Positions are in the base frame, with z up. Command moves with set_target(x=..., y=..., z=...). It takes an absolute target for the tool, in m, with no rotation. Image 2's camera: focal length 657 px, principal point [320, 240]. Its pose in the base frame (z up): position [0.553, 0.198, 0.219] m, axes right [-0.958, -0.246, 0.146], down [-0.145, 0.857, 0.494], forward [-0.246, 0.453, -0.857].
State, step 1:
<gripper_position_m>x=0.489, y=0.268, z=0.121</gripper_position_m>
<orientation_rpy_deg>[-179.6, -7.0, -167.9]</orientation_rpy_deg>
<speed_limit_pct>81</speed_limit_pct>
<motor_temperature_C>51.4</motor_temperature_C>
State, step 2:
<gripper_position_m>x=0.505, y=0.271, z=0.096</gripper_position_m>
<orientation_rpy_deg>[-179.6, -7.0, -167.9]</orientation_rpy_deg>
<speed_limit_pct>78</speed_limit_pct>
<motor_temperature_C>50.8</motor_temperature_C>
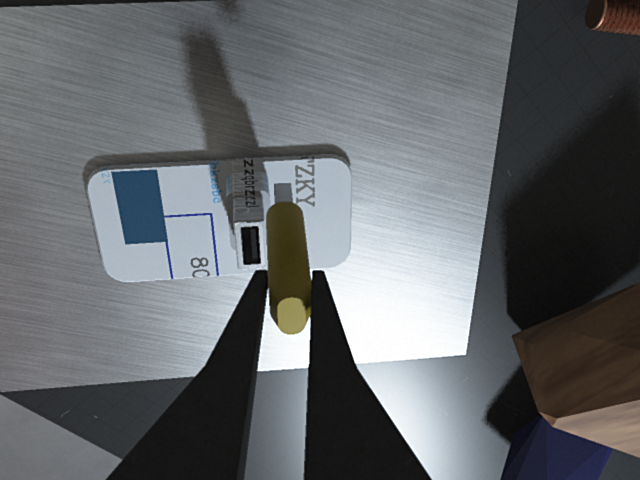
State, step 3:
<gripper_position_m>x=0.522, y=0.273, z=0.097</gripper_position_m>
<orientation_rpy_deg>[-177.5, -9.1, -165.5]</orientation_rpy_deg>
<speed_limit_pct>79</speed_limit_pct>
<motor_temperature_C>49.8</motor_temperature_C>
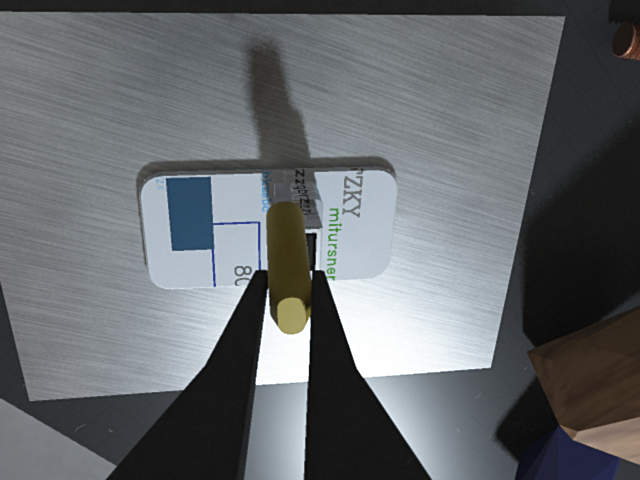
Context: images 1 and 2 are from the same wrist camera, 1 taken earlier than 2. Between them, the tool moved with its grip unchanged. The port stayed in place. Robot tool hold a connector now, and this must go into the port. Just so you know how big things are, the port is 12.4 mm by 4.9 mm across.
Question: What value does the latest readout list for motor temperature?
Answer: 49.8 C

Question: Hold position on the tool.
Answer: set_target(x=0.522, y=0.273, z=0.097)
